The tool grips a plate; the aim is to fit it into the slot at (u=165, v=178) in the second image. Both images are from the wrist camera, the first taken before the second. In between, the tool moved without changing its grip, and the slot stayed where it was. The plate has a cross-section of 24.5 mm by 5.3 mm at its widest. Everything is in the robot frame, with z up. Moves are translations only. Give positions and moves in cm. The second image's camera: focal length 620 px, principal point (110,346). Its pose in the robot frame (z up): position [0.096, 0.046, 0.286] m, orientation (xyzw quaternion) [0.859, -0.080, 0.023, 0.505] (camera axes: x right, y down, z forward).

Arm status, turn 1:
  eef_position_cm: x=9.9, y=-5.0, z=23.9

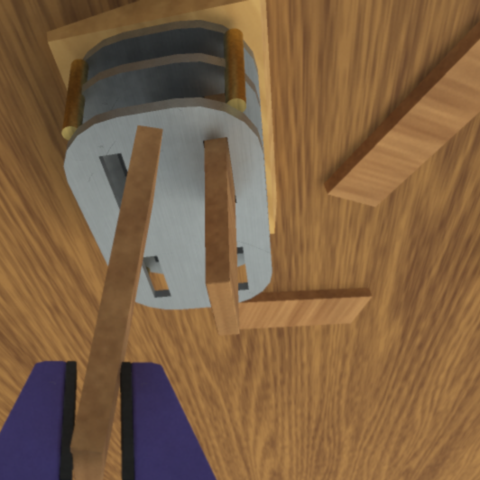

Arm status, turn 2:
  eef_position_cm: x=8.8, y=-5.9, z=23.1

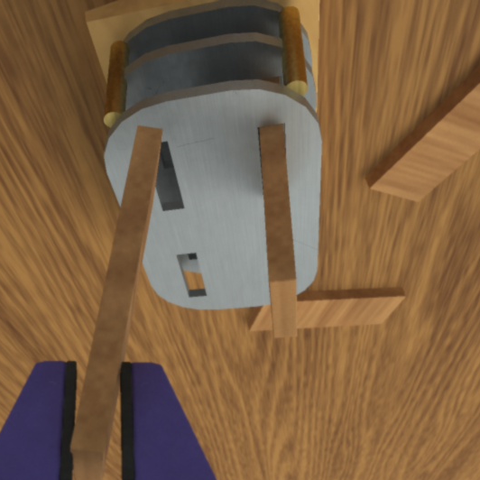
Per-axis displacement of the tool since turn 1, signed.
x=-1.1, y=-0.9, z=-0.8
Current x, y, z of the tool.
x=8.8, y=-5.9, z=23.1
